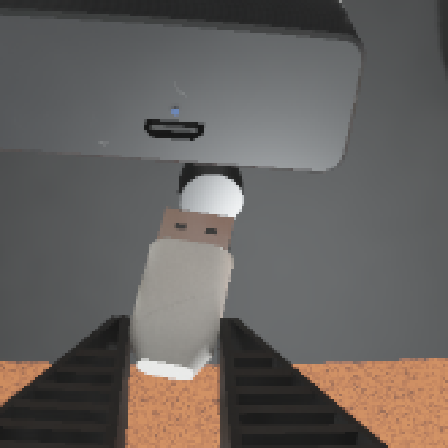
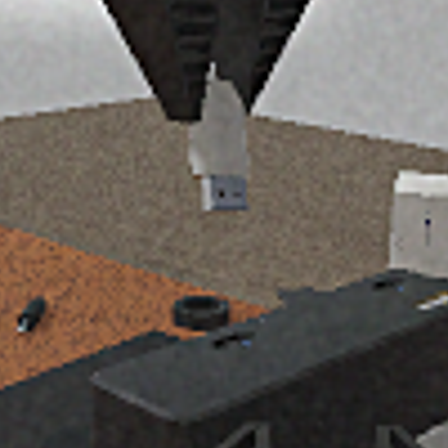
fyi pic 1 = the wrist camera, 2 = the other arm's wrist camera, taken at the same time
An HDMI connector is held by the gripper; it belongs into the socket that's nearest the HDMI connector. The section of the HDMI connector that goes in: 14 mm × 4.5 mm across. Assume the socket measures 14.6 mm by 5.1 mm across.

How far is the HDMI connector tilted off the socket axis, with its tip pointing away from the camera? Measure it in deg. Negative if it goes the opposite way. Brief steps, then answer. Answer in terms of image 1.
If it were straight, the HDMI connector would be seen about 35° from end-on
It's seen about 54° from end-on
Its rear end leans 54 - 35 = 19° away from the camera, so its tip points towards the camera
=> -19
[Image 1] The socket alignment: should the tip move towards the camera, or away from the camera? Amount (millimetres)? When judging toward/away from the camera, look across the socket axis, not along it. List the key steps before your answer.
Image 1: tip at (199, 218), socket at (173, 130)
Image 2: tip at (224, 211), socket at (232, 339)
Let g be the gap along the axis, d the offset away from image 1's camera, and s the offset to the right in image 1
s ≈ 5.7 mm
In image 1 it looks 17.8 mm out along the axis: 0.49 g + 0.87 d - 0.03 s = 17.8
In image 2 it looks 33.7 mm out along the axis: 0.93 g + 0.24 d - 0.29 s = 33.7
Solving: g = 38.2 mm, d = -0.9 mm
=> 0.9 mm away
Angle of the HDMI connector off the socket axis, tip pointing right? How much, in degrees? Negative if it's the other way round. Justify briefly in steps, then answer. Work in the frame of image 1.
Tip at (199, 218)
30 mm back along its center line: (170, 347)
If it were straight, that would be at (202, 318)
The difference has a component of 31.9 px left
At about 5.62 px/mm, that's 31.9 / 5.62 = 5.7 mm
Its rear end leans asin(5.7 / 30) = 11° that way, so its tip points right
=> 11
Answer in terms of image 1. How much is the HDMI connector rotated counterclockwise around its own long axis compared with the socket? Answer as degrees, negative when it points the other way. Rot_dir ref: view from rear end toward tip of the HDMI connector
4
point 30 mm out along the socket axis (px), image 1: (172, 198)
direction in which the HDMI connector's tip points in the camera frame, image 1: [0.20, -0.76, 0.62]
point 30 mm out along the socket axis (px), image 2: (235, 236)
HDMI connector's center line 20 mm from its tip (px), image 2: (217, 136)
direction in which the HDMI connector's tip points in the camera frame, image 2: [0.09, 0.99, -0.06]
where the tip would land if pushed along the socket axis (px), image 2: (221, 346)
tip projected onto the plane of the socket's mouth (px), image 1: (197, 127)
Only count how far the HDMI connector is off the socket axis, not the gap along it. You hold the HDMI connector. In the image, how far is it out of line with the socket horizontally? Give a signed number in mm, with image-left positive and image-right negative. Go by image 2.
+3.0 mm
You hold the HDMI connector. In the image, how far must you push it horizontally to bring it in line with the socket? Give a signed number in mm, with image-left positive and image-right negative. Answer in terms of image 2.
-3.0 mm
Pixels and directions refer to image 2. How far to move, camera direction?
4.9 mm away from the camera.
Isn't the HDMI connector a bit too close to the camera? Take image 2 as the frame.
Yes
